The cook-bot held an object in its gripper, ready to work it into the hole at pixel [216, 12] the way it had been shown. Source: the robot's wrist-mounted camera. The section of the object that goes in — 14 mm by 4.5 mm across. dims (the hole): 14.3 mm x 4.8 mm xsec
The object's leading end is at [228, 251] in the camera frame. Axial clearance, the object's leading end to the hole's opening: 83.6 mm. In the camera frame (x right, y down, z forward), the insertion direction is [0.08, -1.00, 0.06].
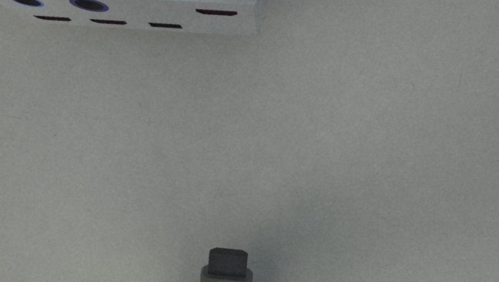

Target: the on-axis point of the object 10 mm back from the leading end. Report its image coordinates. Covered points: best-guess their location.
[226, 274]
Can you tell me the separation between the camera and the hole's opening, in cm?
14.7 cm
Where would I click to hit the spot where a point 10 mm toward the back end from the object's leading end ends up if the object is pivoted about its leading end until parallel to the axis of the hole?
[226, 279]
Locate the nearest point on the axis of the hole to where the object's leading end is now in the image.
[195, 258]
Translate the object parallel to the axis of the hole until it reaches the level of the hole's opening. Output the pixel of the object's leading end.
[246, 27]
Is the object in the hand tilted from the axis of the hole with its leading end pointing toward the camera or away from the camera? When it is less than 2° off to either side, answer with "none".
Toward
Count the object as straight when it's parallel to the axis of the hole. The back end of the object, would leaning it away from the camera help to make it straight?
No
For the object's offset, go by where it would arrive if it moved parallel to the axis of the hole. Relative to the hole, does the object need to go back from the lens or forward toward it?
Forward toward the lens, 13 mm.
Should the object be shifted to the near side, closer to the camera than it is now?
Yes
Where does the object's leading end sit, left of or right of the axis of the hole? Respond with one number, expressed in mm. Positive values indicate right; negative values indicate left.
11
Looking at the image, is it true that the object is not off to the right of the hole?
No
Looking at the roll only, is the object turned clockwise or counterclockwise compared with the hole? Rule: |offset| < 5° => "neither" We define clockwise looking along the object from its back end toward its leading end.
neither
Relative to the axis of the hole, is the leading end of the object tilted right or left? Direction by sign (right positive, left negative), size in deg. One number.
0
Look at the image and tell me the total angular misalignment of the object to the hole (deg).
21°
